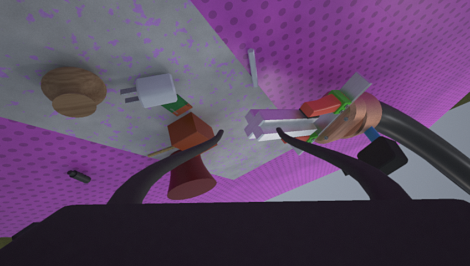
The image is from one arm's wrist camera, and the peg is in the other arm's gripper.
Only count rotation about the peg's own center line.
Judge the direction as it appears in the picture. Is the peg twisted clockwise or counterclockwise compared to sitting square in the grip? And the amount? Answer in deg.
clockwise, 6°
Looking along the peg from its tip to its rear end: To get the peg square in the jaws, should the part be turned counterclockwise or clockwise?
counterclockwise
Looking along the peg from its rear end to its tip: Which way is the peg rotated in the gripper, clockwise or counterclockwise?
counterclockwise
